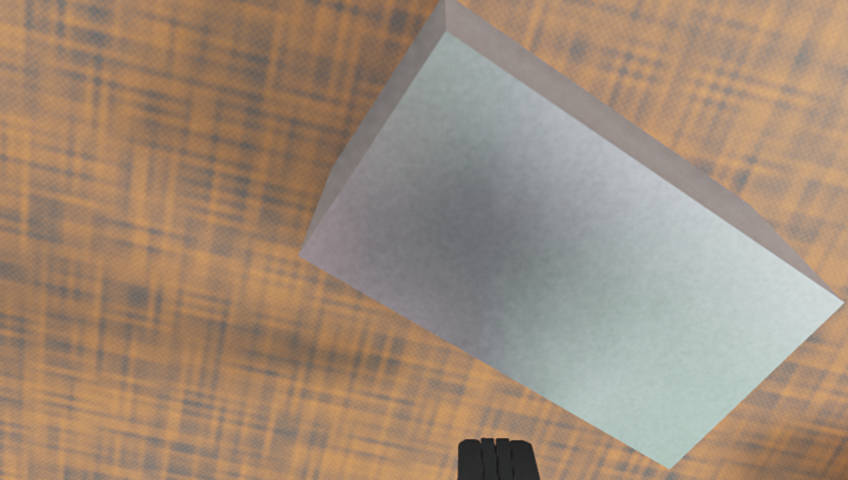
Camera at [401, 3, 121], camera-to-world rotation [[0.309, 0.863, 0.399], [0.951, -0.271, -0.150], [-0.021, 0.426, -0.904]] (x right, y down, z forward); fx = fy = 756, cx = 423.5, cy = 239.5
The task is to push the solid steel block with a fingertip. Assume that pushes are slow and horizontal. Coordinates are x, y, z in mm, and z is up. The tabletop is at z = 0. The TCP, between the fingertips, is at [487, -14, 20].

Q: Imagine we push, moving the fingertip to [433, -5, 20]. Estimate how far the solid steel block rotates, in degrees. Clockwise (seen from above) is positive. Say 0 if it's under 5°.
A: 32

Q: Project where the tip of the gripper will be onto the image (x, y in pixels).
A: [453, 143]

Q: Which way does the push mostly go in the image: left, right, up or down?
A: up
